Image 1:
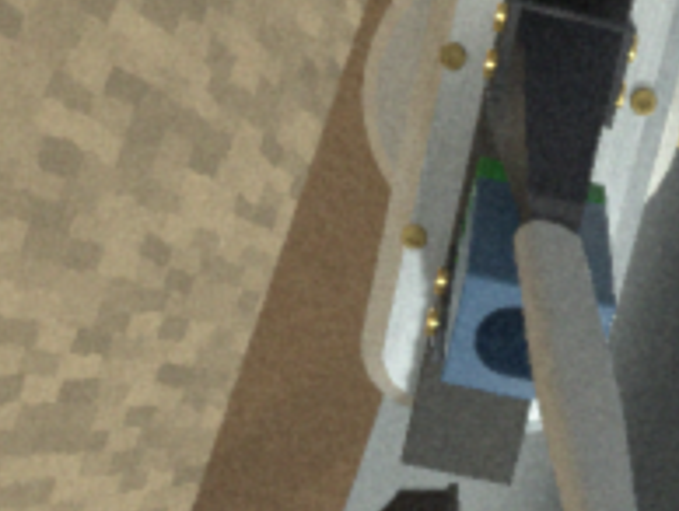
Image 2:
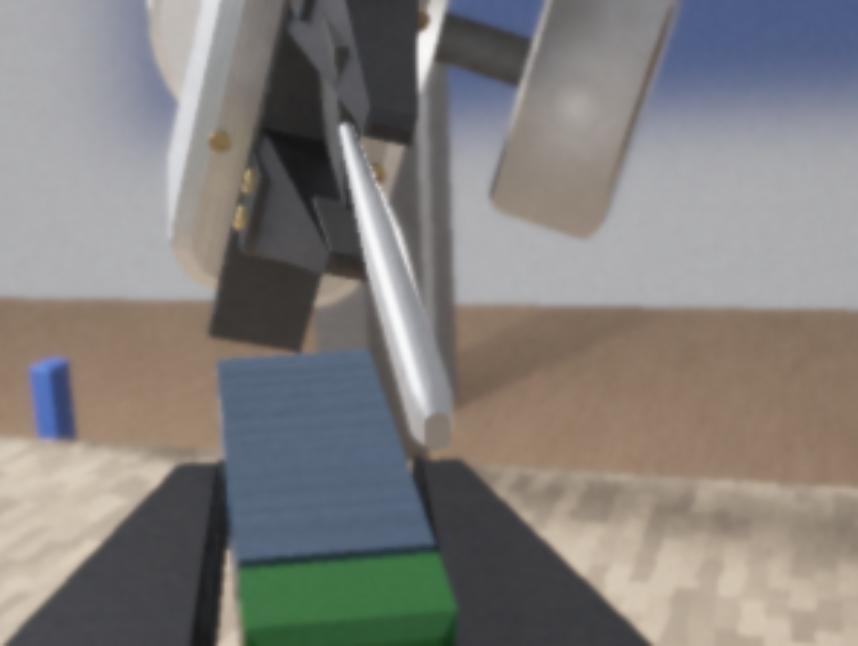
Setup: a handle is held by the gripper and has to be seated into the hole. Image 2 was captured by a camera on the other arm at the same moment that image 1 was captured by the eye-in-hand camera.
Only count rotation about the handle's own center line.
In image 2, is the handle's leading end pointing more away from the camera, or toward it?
toward
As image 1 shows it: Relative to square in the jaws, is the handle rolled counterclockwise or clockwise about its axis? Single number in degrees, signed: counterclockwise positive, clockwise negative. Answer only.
-19
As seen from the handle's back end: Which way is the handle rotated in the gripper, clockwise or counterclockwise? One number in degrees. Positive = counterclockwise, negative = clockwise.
-19
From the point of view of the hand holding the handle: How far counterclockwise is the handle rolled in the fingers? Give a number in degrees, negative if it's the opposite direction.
-19
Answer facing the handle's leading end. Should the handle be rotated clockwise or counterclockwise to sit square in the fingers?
clockwise
